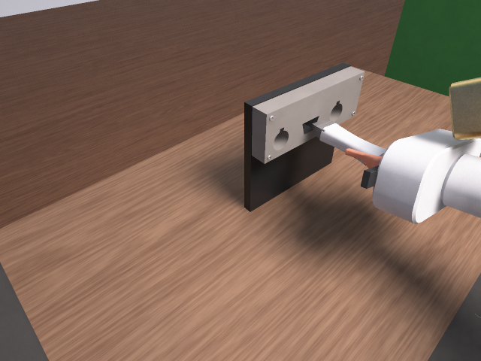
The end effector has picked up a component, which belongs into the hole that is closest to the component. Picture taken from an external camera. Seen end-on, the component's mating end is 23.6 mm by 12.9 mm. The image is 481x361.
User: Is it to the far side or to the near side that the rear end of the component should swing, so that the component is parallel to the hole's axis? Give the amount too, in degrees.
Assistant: far side, 1°

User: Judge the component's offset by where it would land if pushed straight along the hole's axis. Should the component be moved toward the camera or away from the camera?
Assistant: toward the camera

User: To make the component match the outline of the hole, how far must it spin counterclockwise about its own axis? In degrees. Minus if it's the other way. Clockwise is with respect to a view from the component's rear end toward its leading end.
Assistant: +5

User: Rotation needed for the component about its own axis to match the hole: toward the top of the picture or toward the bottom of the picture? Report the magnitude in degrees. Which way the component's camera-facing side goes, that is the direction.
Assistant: down, 5°

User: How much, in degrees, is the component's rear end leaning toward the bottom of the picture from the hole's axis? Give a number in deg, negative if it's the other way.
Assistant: +1

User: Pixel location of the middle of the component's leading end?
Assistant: (315, 125)

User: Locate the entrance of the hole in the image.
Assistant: (310, 126)

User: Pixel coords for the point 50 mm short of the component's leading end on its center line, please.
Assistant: (355, 146)

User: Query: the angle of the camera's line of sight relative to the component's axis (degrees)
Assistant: 58°

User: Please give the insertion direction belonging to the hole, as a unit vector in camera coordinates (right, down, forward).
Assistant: [-0.64, -0.49, 0.59]

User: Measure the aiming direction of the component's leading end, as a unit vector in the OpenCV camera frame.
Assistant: [-0.62, -0.50, 0.60]

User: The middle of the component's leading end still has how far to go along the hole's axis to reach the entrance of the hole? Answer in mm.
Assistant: 2.1 mm

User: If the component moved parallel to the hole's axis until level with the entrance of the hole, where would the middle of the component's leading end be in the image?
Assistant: (313, 124)

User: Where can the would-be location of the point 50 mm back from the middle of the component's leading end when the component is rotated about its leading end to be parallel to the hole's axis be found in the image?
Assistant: (356, 145)

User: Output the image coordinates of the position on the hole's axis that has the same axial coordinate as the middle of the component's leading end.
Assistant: (311, 126)
